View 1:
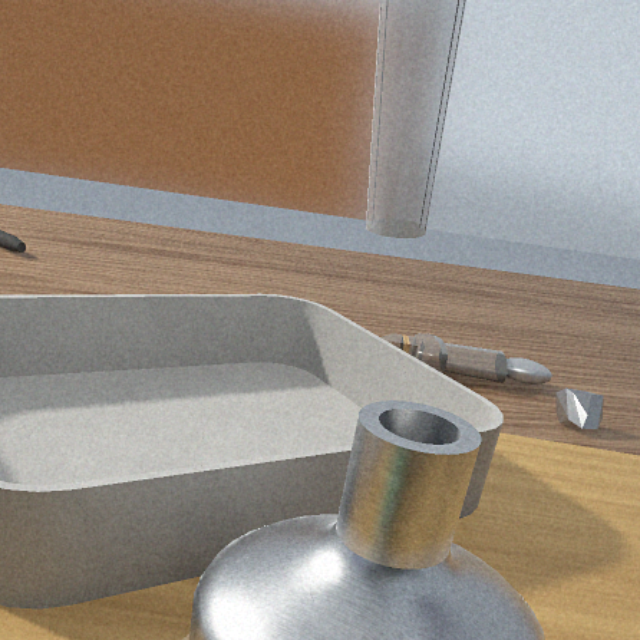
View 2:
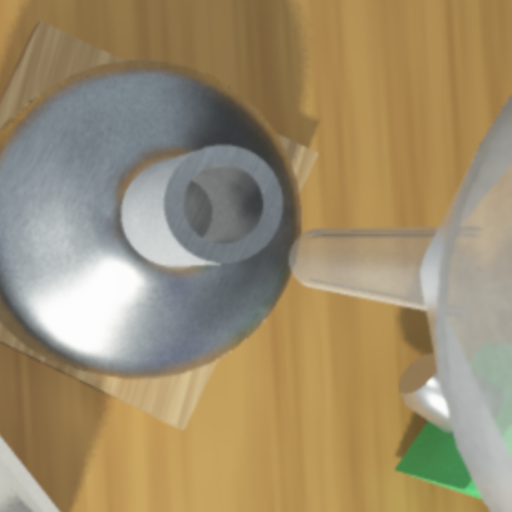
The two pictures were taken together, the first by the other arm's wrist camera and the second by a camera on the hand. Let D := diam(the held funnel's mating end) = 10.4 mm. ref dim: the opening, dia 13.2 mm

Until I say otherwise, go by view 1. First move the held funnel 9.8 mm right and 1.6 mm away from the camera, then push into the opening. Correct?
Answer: No. Tilt the held funnel's back end 4.7° right and 4.5° away from the camera, pivoting on its tip. Then make that move, and guide it straight in.
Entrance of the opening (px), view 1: [419, 425]
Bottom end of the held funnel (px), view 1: [395, 230]
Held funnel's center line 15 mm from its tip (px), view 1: [409, 110]
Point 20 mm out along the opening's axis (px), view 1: [450, 300]
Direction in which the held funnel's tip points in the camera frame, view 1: [-0.08, 0.83, 0.55]
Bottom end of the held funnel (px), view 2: [317, 258]
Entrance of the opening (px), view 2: [223, 204]
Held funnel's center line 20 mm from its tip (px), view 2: [416, 267]
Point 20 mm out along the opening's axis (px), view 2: [282, 193]
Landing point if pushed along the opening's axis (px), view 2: [228, 263]
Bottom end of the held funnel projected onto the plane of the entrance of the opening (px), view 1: [358, 416]

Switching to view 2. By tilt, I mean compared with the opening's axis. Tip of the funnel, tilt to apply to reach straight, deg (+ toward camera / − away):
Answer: -3.5°
